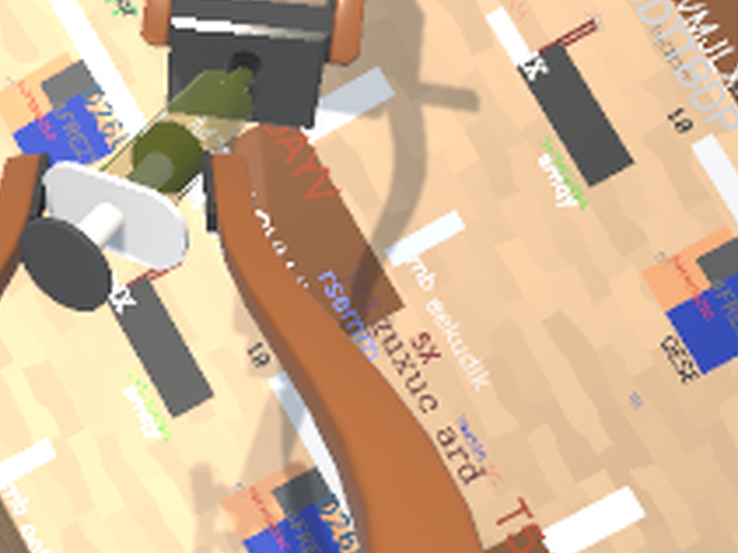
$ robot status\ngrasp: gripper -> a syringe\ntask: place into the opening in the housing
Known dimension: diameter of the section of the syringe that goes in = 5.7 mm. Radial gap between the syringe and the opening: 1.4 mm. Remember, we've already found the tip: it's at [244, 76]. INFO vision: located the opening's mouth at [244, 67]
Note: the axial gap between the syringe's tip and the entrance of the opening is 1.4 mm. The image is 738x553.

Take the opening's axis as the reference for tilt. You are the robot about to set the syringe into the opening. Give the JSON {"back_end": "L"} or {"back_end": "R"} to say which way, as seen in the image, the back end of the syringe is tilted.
{"back_end": "L"}
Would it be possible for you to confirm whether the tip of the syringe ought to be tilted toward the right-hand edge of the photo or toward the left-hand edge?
It ought to be tilted toward the left-hand edge.
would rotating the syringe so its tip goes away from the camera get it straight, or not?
yes
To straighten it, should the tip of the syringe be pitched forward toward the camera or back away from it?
The tip should be pitched back away from the camera.
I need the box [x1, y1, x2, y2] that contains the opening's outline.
[226, 51, 263, 83]
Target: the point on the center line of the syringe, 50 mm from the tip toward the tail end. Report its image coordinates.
[135, 191]
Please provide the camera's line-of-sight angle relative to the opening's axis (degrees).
28.8°
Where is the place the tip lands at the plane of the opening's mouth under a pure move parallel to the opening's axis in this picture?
[244, 73]
